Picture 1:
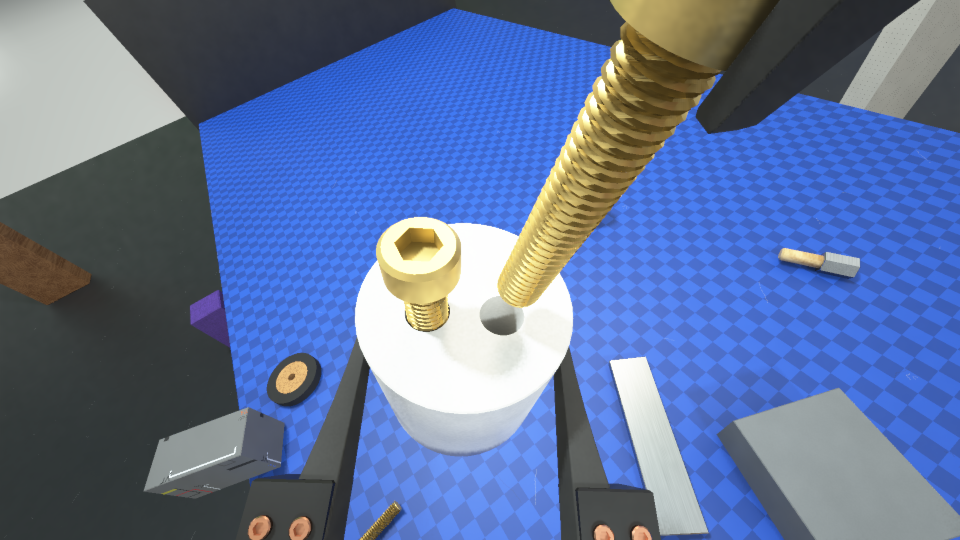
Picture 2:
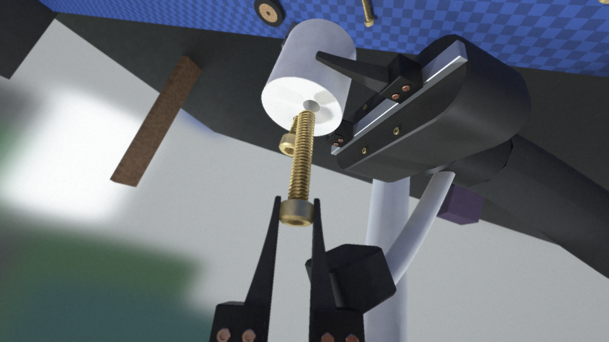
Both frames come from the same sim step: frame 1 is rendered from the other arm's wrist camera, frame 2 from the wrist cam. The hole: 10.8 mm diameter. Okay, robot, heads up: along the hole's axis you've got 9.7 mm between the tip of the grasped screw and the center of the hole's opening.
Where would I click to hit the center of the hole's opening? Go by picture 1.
(501, 314)
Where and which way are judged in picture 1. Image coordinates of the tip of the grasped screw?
(518, 287)
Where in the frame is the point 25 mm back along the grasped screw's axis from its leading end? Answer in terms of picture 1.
(560, 221)
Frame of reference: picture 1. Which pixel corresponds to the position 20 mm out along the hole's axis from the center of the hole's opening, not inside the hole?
(513, 264)
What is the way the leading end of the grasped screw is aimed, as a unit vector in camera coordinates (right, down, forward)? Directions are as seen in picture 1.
[-0.17, 0.46, 0.87]
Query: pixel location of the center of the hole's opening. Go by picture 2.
(311, 106)
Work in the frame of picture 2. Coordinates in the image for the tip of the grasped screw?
(306, 115)
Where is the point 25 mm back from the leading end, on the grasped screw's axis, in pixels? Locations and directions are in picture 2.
(303, 151)
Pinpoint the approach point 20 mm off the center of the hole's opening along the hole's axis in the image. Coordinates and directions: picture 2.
(302, 132)
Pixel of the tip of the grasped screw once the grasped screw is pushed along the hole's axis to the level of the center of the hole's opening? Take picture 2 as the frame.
(310, 102)
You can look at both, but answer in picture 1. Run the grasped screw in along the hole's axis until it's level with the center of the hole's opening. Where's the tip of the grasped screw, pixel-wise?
(512, 309)
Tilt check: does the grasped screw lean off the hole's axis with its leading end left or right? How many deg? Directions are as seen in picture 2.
left, 9°
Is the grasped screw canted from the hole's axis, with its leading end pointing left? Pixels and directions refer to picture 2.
yes
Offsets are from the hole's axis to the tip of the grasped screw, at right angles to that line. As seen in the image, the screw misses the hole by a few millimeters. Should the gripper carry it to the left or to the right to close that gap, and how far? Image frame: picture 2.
To the right, 1 mm
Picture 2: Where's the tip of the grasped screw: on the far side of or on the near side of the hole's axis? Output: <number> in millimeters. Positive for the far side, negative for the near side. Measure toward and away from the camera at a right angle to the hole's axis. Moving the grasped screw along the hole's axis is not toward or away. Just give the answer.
-3
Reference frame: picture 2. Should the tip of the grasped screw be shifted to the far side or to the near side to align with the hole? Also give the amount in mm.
far side, 3 mm
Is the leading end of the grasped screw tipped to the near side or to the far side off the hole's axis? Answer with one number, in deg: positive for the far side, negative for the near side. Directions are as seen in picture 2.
5
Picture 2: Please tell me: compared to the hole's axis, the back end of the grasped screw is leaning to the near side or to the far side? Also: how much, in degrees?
near side, 5°
